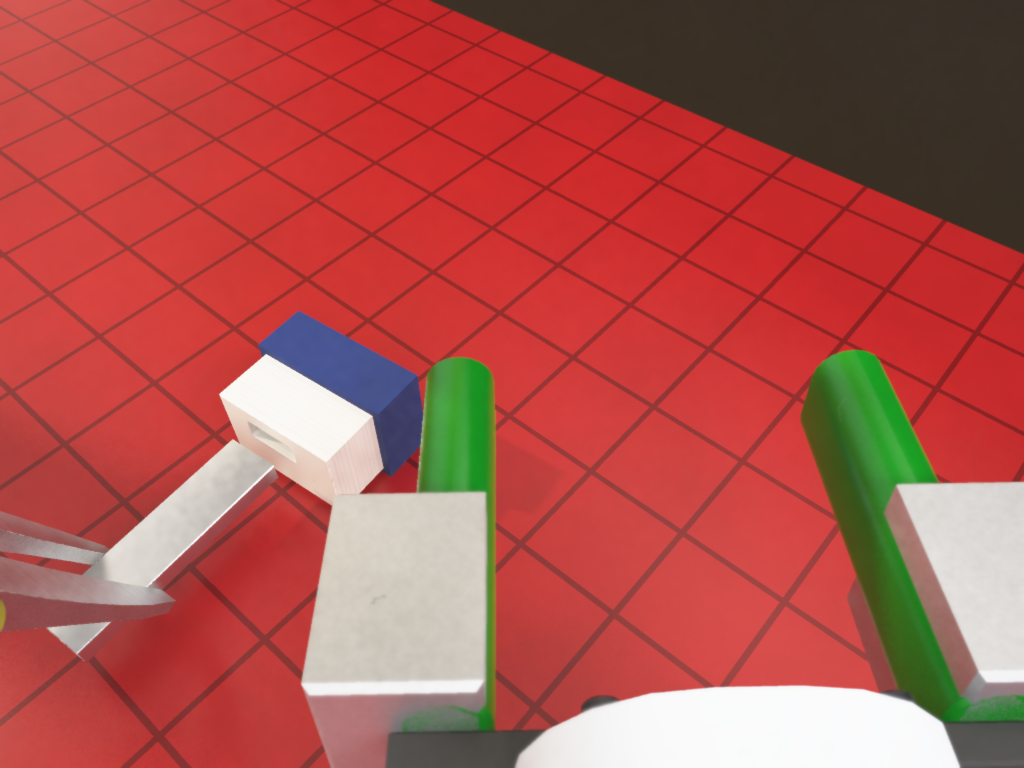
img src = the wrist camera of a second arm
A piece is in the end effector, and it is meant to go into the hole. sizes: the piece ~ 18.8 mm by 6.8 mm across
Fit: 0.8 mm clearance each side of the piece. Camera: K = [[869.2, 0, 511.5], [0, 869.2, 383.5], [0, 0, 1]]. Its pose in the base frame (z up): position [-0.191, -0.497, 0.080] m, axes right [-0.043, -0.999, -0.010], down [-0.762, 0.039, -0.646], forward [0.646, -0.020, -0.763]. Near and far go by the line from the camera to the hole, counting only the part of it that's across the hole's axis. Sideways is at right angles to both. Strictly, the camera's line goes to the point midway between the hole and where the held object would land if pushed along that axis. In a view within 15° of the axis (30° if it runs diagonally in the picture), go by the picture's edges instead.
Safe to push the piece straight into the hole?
Yes. It's lined up and straight, so slide it straight in.

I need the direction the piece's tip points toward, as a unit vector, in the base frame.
[0.80, -0.60, 0.00]

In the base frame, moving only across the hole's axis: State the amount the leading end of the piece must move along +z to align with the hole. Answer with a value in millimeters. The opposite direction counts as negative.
0.5

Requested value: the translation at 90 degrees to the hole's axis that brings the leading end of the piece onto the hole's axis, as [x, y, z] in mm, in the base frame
[0.0, 0.0, 0.5]

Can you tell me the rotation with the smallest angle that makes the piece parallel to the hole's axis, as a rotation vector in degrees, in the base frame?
[0, 0, 0]

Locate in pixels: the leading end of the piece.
(255, 458)

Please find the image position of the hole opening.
(271, 441)

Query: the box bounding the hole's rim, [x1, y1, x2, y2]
[246, 419, 297, 463]

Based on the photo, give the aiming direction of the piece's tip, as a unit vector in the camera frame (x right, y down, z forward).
[0.57, -0.63, 0.53]

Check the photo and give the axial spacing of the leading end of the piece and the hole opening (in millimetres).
7.5

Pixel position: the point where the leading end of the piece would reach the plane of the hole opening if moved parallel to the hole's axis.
(271, 442)

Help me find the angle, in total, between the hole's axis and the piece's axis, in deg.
0
